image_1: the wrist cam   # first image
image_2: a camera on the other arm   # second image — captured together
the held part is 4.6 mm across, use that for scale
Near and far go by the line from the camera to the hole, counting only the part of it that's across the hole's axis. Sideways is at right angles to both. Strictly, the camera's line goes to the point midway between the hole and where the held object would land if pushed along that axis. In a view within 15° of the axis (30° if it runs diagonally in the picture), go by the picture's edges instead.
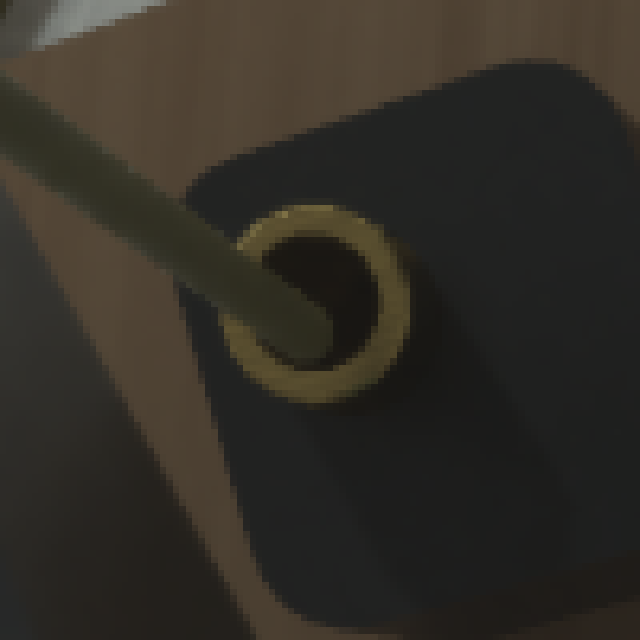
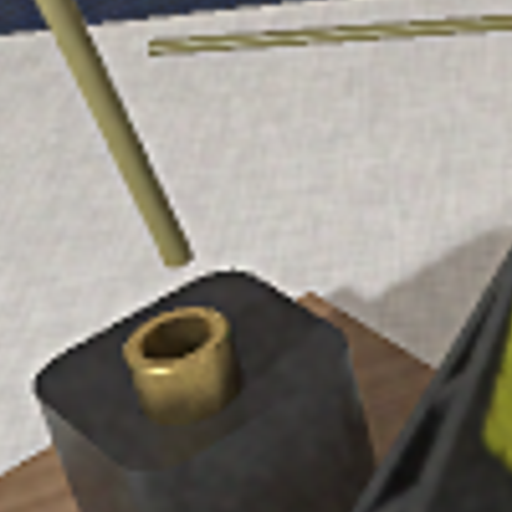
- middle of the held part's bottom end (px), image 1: [306, 334]
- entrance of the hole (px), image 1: [312, 301]
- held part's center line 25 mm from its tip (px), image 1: [190, 250]
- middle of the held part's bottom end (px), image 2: [179, 259]
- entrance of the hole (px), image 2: [176, 337]
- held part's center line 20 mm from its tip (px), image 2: [133, 163]
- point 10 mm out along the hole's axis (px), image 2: [161, 288]
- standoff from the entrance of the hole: 12.1 mm
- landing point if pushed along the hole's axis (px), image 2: [197, 318]
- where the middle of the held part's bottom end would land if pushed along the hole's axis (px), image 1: [348, 352]

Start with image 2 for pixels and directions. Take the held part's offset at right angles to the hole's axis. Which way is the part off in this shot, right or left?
It's off to the right.

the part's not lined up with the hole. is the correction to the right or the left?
to the left

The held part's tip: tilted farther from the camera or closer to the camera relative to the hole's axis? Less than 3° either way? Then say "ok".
farther

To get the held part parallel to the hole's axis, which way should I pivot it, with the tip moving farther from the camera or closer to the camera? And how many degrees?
4° closer

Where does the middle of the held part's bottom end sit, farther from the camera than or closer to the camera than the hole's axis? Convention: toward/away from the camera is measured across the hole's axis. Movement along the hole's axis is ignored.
farther

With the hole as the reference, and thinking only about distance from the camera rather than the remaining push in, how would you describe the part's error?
Further from the camera than the target
